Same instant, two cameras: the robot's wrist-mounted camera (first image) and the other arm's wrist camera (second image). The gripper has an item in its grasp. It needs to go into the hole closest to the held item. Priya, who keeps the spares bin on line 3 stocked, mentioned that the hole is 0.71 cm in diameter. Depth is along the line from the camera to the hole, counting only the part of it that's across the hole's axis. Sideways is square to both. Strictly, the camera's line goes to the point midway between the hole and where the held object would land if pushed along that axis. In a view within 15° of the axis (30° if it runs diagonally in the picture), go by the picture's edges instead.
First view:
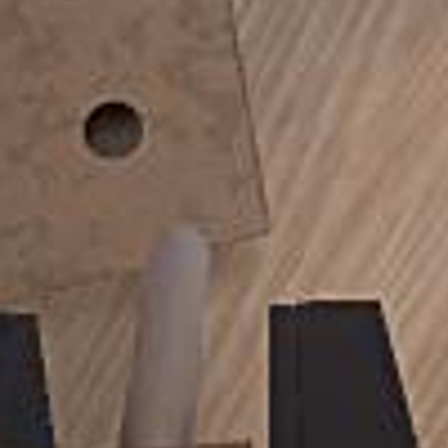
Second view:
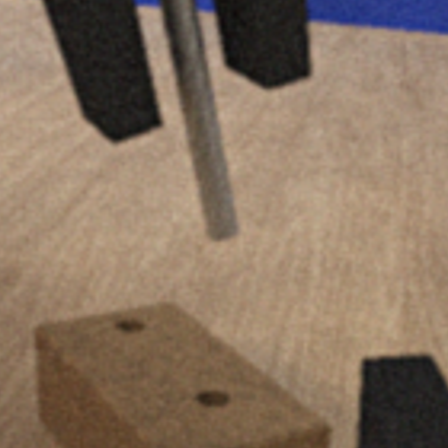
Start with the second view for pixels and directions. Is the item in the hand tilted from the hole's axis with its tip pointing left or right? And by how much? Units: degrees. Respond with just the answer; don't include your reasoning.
14° right
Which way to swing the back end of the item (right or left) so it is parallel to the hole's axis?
right
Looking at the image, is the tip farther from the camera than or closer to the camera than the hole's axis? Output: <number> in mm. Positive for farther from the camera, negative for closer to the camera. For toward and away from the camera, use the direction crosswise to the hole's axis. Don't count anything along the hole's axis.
-0.1
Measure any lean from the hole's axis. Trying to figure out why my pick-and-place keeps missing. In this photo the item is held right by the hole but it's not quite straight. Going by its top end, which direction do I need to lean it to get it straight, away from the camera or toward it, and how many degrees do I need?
Away from the camera, 9°
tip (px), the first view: (178, 252)
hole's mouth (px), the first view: (113, 130)
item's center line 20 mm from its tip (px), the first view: (166, 361)
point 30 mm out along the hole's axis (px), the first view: (169, 232)
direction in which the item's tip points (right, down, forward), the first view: [-0.02, -0.54, 0.84]
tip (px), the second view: (223, 233)
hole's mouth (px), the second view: (212, 398)
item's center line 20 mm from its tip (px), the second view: (202, 129)
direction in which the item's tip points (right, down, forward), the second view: [0.17, 0.77, 0.62]
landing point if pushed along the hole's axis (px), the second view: (211, 398)
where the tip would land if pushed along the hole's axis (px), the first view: (111, 130)
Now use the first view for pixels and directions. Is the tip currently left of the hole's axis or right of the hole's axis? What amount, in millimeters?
0.2 mm left
